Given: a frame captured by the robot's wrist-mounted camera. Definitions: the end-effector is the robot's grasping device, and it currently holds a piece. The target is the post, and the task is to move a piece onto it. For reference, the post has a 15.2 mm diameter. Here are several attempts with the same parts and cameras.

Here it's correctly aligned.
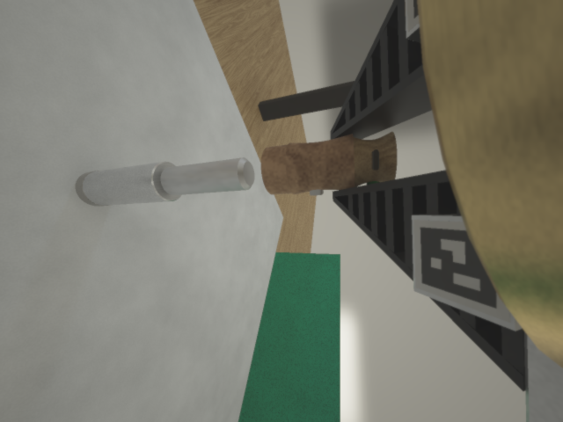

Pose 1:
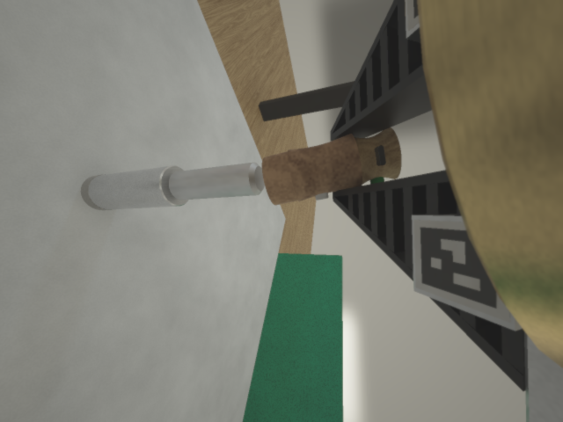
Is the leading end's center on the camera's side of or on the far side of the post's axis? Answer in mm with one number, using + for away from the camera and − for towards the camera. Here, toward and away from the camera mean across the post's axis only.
-3.5
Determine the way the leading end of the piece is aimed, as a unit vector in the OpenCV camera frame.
[-0.96, 0.19, 0.20]

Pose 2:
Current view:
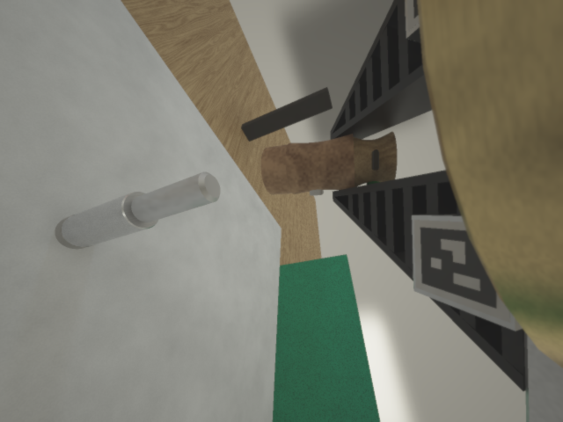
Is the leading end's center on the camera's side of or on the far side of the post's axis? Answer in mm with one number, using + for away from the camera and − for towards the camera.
3.2
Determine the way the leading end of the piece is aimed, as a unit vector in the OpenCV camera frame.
[-0.95, 0.03, 0.32]

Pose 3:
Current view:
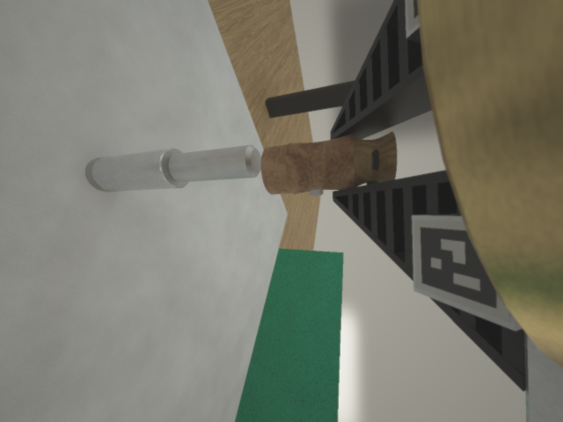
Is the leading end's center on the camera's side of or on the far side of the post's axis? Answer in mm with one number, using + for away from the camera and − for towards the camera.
-2.2
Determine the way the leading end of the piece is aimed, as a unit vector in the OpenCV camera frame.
[-0.95, 0.03, 0.32]

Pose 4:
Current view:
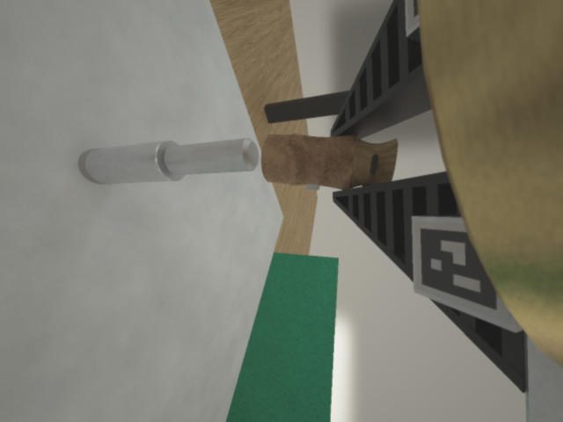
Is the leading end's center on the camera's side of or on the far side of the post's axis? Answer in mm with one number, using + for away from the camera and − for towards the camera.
-0.8
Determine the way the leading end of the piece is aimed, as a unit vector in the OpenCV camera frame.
[-0.94, -0.14, 0.32]

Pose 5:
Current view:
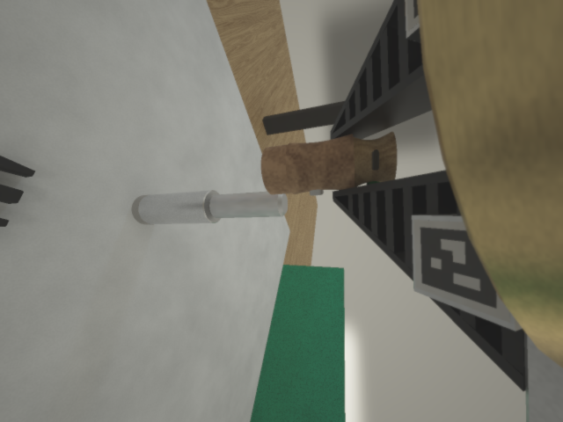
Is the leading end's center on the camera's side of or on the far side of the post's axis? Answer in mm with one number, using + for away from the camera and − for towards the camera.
-24.1
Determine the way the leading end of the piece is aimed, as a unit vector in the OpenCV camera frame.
[-0.95, 0.03, 0.32]

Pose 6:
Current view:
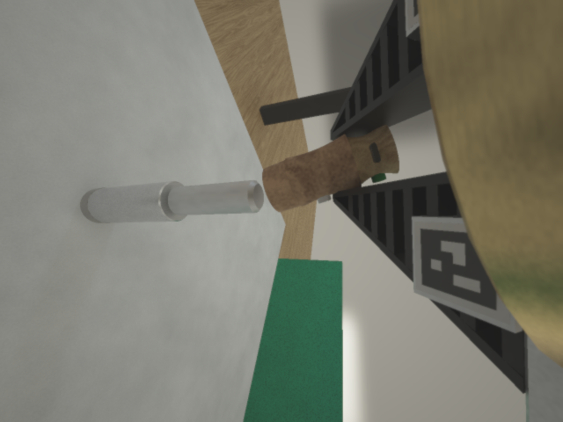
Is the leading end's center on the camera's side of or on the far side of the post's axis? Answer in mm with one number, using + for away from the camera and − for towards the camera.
1.1
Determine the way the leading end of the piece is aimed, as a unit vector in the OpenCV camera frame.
[-0.90, 0.29, 0.32]

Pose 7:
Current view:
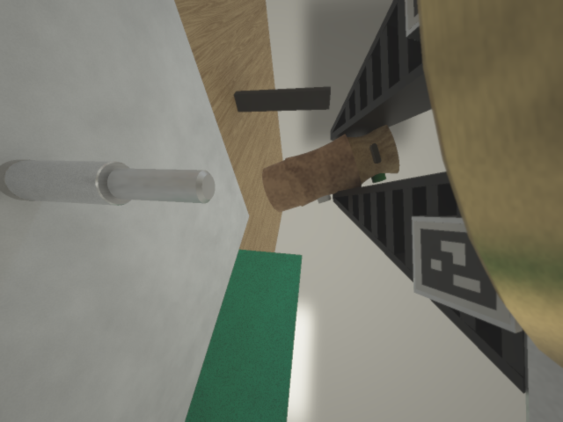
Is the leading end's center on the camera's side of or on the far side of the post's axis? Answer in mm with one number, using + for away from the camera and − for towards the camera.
4.1
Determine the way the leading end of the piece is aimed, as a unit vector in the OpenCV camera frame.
[-0.90, 0.29, 0.31]
